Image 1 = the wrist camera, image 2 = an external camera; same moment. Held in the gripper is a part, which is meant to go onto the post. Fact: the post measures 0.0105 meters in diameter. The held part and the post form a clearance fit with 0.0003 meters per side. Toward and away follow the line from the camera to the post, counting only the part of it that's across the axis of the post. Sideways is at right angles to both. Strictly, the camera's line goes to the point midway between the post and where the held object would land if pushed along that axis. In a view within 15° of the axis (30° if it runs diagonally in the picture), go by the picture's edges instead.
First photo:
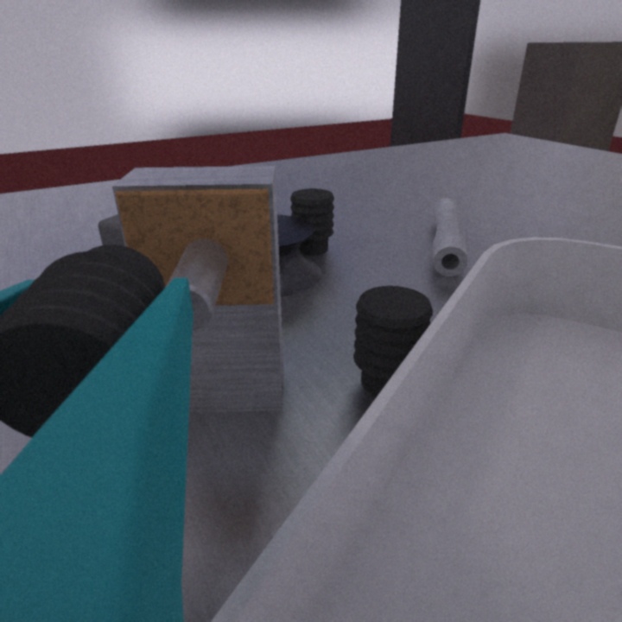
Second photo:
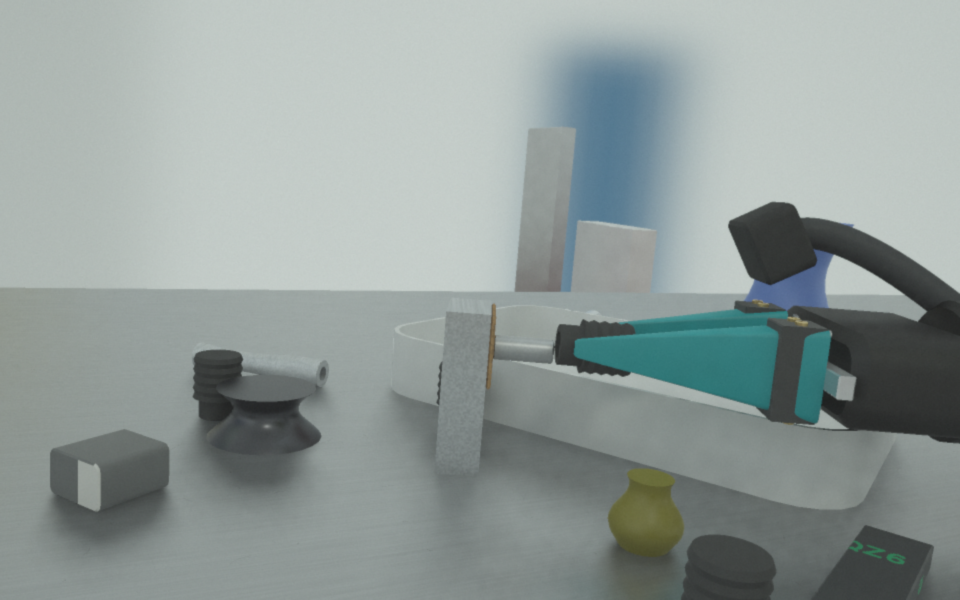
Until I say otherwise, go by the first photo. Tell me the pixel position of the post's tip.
[185, 309]
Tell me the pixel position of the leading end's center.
[119, 285]
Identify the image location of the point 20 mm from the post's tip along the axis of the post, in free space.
[159, 372]
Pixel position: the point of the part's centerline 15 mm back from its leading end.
[94, 329]
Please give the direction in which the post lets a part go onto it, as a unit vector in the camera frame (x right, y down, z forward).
[-0.03, -0.49, 0.87]
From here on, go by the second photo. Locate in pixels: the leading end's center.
[557, 344]
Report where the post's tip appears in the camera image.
[553, 351]
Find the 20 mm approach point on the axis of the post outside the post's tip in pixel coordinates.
[599, 355]
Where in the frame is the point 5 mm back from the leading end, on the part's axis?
[569, 345]
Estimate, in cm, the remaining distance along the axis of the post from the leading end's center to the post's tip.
0.06 cm
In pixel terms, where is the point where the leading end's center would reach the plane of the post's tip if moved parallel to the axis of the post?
[556, 344]
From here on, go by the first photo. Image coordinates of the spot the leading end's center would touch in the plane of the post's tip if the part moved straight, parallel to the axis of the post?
[120, 284]
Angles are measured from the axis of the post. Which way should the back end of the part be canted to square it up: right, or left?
It should be canted left.
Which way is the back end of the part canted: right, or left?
It's canted right.
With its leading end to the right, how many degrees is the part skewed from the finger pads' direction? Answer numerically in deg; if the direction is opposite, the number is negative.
-4
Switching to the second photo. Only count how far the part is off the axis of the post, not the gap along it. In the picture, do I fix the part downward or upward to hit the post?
Fix it downward in the picture.
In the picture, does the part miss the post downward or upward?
It misses upward in the picture.
